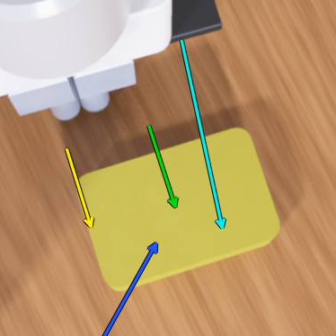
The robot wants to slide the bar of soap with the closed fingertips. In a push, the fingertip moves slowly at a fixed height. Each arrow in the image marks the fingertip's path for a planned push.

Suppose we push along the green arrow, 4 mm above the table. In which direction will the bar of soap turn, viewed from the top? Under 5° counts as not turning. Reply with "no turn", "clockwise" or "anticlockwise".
no turn
